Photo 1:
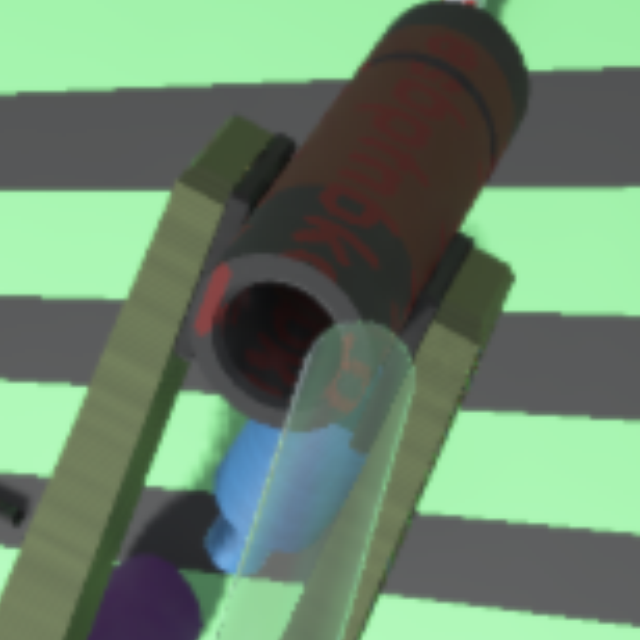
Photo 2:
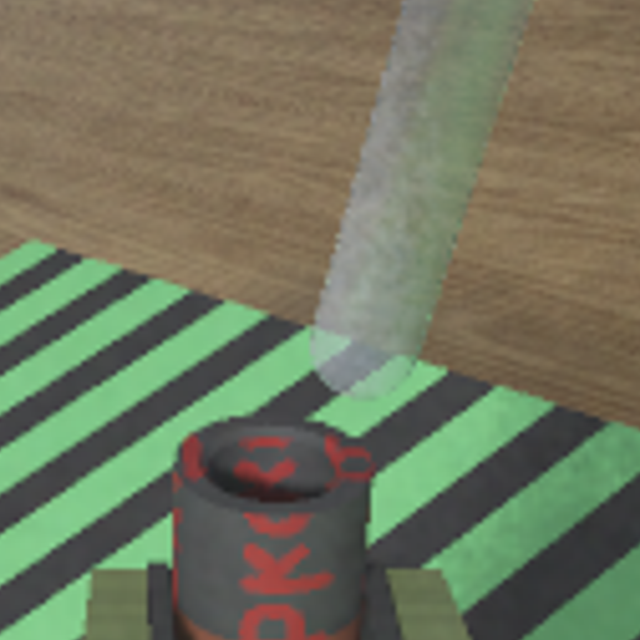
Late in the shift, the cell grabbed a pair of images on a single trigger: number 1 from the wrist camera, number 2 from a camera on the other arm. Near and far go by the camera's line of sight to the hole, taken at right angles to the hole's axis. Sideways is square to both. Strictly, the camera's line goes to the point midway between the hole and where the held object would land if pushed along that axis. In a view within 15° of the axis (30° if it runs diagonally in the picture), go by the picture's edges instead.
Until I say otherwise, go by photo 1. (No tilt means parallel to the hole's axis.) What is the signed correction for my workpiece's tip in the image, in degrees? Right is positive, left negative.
10.2°

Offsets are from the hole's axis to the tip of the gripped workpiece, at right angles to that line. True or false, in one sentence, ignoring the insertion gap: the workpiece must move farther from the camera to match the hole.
True, it must move farther from the camera.

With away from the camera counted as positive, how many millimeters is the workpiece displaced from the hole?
-7 mm

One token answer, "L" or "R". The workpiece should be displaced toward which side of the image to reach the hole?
L

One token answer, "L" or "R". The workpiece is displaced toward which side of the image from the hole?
R

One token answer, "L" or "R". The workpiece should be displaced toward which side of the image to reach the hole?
L

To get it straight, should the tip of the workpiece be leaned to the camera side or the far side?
Lean it 9.1° to the far side.

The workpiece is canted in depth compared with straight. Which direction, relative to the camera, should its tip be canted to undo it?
Away from the camera

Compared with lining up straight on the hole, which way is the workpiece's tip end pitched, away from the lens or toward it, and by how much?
Toward the lens, 9.1°
